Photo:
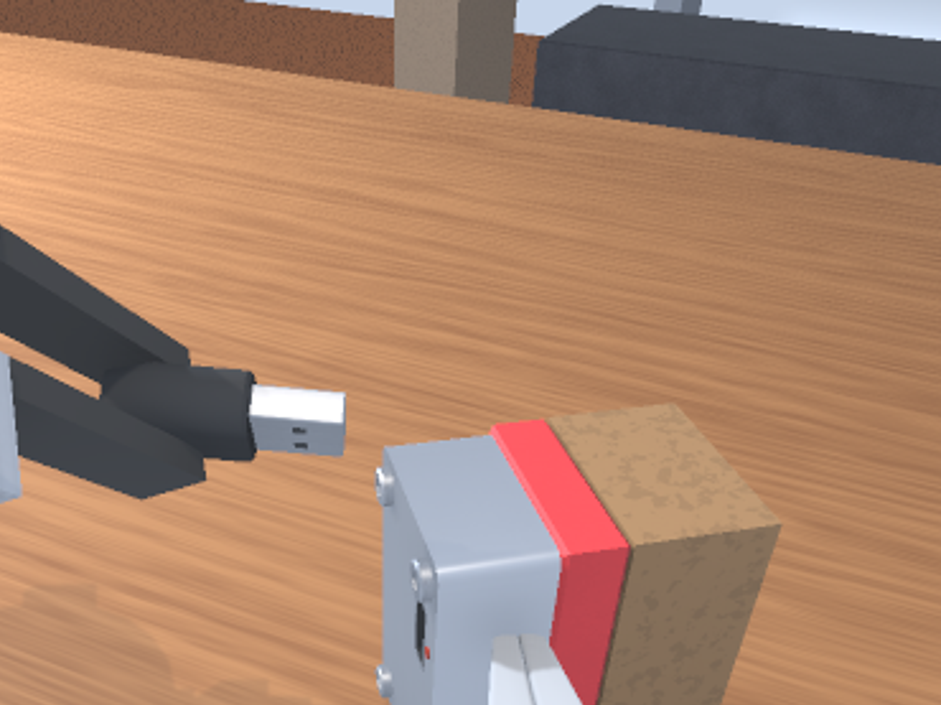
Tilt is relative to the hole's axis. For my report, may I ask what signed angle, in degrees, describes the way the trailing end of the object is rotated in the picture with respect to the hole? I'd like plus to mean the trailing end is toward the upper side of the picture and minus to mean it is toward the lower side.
+12°
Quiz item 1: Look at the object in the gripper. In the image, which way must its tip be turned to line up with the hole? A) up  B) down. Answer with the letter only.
A
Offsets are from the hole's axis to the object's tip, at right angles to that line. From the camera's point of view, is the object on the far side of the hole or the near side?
The near side
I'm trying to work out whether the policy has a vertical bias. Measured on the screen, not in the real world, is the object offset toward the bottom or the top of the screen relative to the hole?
Top
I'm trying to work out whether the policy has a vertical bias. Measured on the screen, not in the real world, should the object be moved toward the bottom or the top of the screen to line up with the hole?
Bottom
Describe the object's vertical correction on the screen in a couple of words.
Move it down
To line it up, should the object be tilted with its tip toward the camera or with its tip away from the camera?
Tilt it 9° with its tip away from the camera.
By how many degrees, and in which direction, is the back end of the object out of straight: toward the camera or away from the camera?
9°, away from the camera
